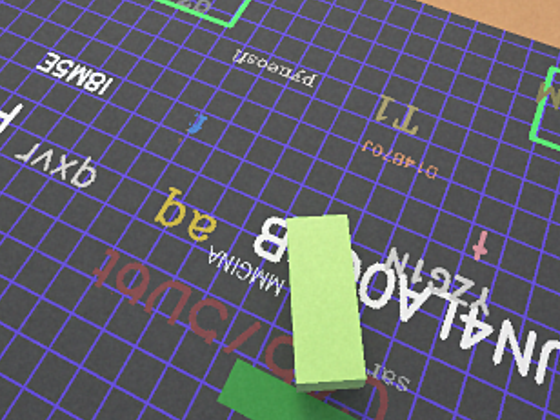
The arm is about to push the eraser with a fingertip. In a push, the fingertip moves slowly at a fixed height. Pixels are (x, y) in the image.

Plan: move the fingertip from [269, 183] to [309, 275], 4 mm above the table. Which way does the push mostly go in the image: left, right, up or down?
down

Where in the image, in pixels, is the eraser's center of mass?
[323, 298]

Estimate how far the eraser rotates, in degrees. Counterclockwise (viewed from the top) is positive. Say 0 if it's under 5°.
0
